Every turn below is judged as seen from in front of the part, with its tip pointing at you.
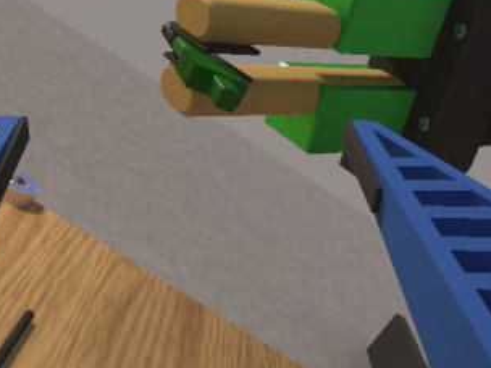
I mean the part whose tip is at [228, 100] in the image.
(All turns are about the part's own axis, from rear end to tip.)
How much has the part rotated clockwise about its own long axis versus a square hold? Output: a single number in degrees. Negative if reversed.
14
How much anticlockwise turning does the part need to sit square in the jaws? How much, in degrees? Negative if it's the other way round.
14
